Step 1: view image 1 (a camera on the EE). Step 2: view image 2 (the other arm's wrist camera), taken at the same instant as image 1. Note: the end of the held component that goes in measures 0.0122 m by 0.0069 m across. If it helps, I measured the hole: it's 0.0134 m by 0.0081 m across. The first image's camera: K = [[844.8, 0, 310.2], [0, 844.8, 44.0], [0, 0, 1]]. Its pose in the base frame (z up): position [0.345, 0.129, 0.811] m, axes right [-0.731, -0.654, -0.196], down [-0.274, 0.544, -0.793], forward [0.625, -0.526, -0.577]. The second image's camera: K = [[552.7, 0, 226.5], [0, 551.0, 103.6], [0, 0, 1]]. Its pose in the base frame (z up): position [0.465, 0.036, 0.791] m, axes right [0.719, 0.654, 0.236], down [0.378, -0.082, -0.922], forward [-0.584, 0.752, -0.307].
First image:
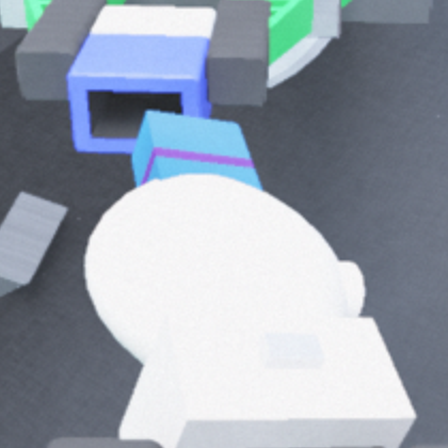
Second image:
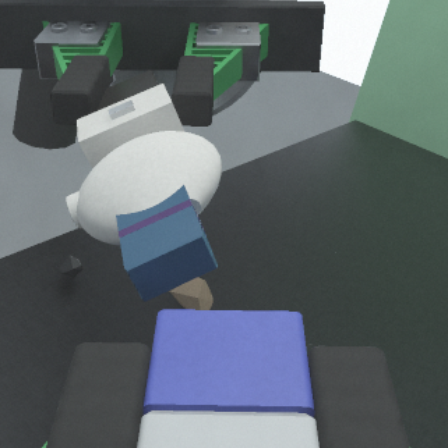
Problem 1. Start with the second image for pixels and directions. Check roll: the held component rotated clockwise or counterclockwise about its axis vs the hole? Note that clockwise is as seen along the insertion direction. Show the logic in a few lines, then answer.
Across its tip, its midline runs from (136, 286) to (209, 252)
Matched to the hole, that would run from (133, 277) to (211, 262)
So it's rolled about 19° clockwise
Answer: clockwise
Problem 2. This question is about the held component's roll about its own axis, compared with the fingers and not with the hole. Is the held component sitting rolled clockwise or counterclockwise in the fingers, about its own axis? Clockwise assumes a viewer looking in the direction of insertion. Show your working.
Across its tip, its midline runs from (136, 286) to (209, 252)
Square in the fingers, that would run from (133, 276) to (211, 262)
So it's rolled about 19° clockwise
Answer: clockwise
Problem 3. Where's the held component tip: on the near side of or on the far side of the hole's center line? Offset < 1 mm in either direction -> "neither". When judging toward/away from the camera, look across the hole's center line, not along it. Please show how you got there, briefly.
The second image: tip at (173, 269), hole at (229, 343)
The first image: tip at (184, 138), hole at (135, 115)
Let g be the gap along the axis, d the offset away from the second image's camera, and s the offset to the right in the second image
s ≈ -8.5 mm
In the second image it looks 9.7 mm out along the axis: 0.78 g - 0.62 d - 0.04 s = 9.7
In the first image it looks 0.8 mm out along the axis: 0.55 g + 0.77 d + 0.34 s = 0.8
Solving: g = 10.1 mm, d = -2.4 mm
Answer: near side
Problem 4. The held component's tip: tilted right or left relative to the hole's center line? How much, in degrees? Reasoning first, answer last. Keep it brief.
Tip at (173, 269)
50 mm back along its center line: (132, 125)
If it were straight, that would be at (195, 107)
The difference has a component of 61.1 px left
At about 4.44 px/mm, that's 61.1 / 4.44 = 13.8 mm
Its tail end leans asin(13.8 / 50) = 16° that way, so its tip points right
Answer: right, 16 degrees
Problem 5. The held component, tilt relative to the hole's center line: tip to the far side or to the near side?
near side
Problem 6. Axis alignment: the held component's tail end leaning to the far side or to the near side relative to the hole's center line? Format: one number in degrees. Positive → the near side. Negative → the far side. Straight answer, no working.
-6
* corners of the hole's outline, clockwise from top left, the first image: (85, 89), (182, 92), (184, 141), (90, 138)
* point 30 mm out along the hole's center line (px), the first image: (85, 258)
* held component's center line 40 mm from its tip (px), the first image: (254, 400)
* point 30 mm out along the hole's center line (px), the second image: (231, 201)
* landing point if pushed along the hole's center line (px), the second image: (165, 326)
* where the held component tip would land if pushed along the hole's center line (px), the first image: (194, 98)
